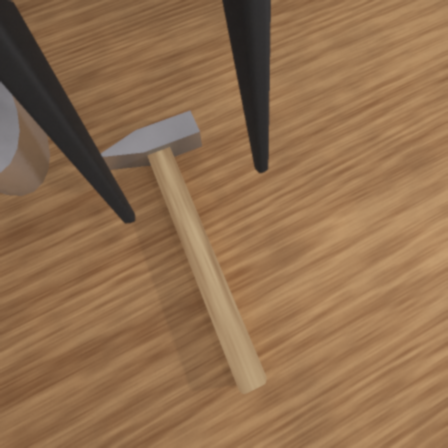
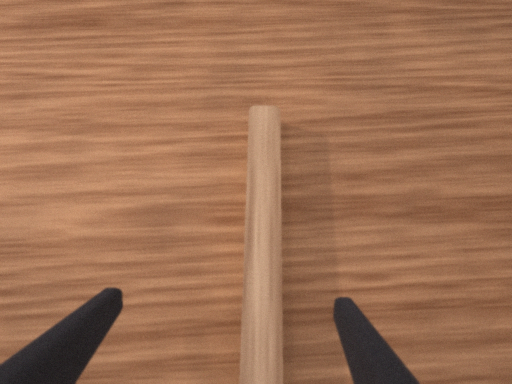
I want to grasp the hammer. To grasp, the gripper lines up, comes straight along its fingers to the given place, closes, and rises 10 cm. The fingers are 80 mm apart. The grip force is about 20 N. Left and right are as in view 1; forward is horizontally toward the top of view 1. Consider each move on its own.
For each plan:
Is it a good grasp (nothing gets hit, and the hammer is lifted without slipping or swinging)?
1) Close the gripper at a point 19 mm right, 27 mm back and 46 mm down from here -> No
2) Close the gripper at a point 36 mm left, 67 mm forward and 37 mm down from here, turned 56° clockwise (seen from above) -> No
